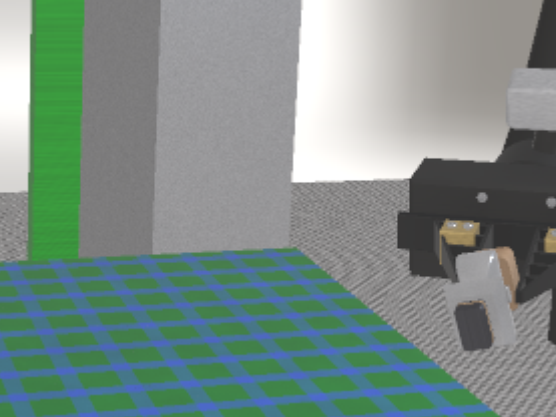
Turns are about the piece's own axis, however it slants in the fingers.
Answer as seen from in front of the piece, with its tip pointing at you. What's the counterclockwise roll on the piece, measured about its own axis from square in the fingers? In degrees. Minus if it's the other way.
14
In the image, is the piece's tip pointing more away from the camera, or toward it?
Toward
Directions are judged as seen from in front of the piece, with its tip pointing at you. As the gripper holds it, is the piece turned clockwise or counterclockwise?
Counterclockwise
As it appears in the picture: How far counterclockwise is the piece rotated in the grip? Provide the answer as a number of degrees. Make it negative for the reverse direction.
14
